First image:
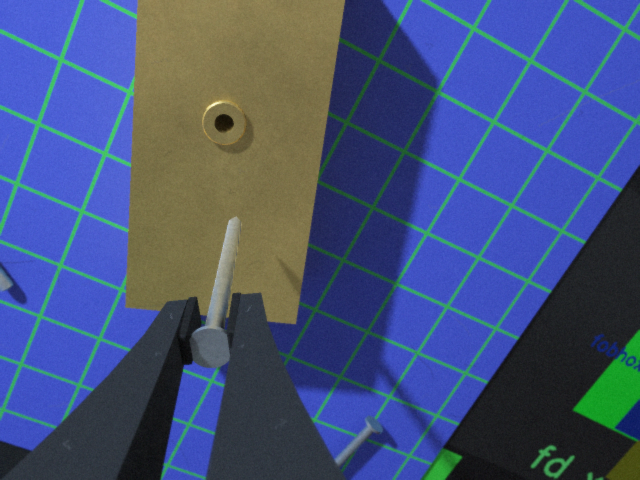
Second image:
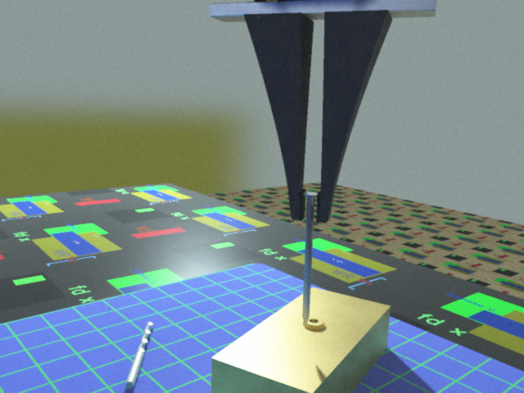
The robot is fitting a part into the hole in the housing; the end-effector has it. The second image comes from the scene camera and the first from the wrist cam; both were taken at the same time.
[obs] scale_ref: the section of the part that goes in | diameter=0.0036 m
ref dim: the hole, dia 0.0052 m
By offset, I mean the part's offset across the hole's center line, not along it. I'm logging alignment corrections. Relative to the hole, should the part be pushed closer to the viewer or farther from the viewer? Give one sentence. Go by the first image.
It should be pushed closer to the viewer.
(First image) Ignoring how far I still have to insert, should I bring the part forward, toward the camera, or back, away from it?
I should bring it forward.
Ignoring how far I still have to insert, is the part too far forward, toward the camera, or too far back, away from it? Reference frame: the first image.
It's too far back.
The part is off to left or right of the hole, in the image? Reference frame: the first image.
Right
